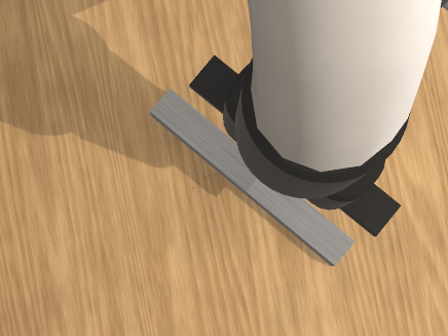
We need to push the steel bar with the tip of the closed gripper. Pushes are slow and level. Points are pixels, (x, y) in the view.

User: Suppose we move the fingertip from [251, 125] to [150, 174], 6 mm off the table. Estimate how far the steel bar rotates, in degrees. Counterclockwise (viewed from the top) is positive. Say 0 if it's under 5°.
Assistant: 32
